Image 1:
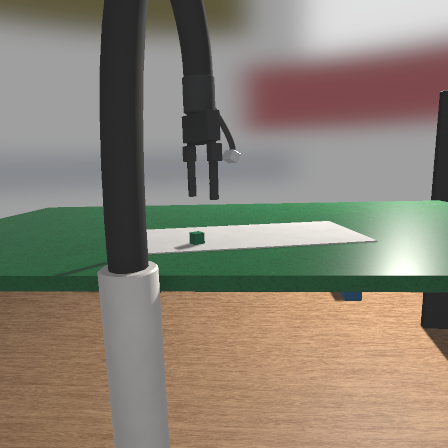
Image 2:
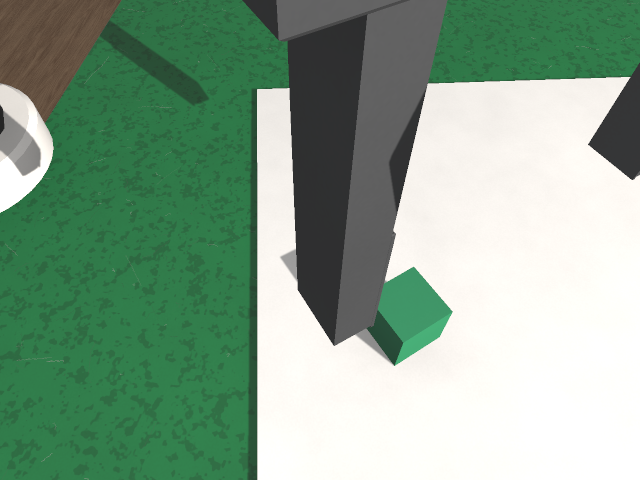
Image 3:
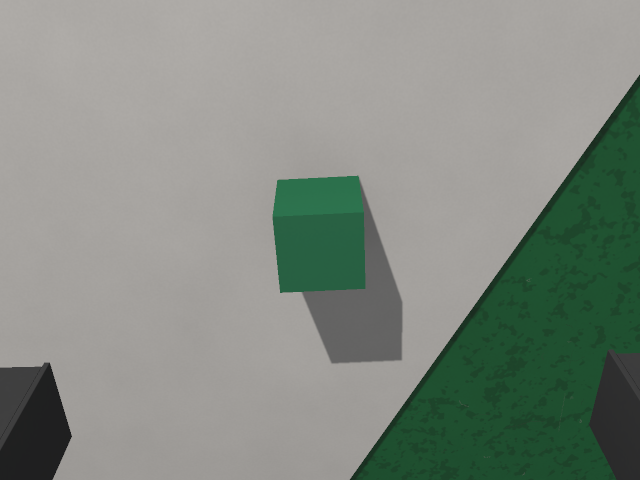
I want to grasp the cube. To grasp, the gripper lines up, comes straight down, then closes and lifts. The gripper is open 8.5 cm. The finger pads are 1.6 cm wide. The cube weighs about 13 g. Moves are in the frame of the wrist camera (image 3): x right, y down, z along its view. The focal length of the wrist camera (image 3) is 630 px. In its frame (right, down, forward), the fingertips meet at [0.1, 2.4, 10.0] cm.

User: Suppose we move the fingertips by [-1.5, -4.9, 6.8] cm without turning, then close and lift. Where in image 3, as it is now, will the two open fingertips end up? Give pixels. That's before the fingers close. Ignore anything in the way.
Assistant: [110, 150] and [428, 142]

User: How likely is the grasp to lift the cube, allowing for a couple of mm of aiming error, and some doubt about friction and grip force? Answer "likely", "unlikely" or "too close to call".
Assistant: unlikely

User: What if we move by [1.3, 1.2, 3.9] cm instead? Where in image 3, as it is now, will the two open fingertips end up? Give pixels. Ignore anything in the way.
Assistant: [191, 409] and [577, 400]

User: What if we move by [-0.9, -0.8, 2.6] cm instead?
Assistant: [71, 327] and [497, 317]

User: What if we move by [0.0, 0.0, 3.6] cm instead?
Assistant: [129, 358] and [524, 349]
